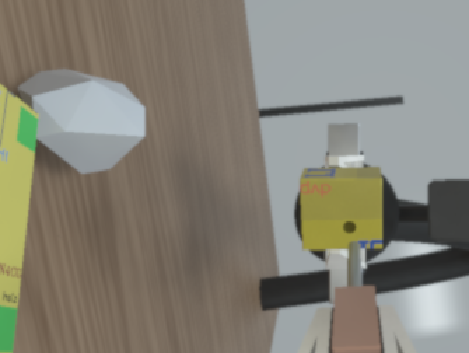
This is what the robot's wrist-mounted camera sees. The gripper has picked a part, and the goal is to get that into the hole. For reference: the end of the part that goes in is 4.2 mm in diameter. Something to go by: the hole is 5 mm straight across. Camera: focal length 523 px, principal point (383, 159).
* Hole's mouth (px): (349, 227)
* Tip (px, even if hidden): (353, 246)
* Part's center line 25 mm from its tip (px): (354, 280)
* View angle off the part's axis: 23.1°
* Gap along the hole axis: 25.2 mm
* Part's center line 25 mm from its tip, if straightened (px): (352, 280)
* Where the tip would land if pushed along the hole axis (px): (354, 220)
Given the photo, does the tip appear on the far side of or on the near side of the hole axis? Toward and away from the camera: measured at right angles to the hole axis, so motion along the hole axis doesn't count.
Near side
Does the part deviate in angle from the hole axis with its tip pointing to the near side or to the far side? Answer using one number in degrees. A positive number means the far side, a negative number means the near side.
-0.3
